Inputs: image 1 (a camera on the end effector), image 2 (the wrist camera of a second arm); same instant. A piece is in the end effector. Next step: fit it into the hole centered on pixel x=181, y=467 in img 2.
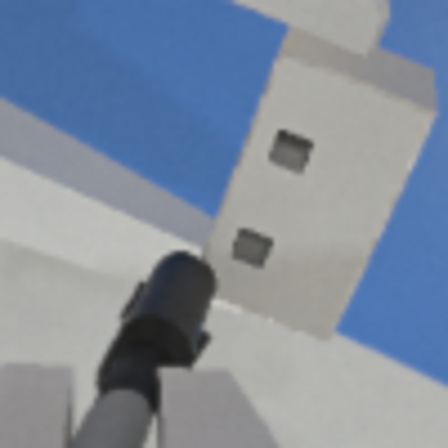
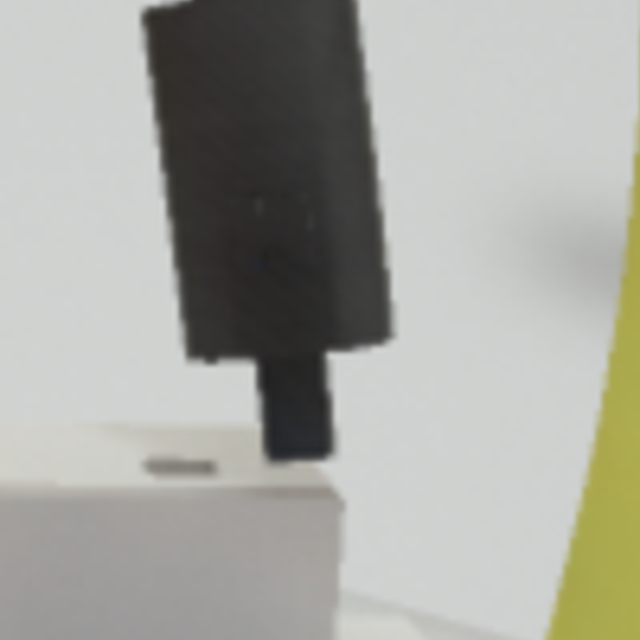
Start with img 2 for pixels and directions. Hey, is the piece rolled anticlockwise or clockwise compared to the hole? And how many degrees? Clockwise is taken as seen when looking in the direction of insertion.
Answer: Hard to tell from this view: probably between 22° clockwise and 11° anticlockwise. A closer look or another angle would help.

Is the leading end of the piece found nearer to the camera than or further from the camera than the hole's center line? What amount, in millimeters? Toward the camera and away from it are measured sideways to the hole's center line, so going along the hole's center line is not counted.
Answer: 7 mm nearer

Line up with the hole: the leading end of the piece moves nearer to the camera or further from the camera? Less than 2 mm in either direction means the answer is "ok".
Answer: further

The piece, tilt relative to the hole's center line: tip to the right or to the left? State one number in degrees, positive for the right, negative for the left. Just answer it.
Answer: 8

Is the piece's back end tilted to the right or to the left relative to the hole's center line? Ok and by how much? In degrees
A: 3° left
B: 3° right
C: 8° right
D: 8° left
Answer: D

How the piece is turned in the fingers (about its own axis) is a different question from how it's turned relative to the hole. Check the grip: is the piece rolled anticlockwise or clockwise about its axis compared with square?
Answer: clockwise
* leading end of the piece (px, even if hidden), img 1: (182, 278)
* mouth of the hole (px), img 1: (251, 248)
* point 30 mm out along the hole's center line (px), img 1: (213, 361)
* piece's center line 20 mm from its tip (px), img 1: (158, 333)
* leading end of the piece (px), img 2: (301, 453)
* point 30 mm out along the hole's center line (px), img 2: (191, 41)
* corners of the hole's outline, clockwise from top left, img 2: (142, 458), (214, 459), (222, 476), (147, 475)
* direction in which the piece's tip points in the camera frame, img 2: [0.14, 0.96, 0.23]
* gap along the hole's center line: 3 mm
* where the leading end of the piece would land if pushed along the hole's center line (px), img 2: (299, 494)
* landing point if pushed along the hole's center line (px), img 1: (186, 269)
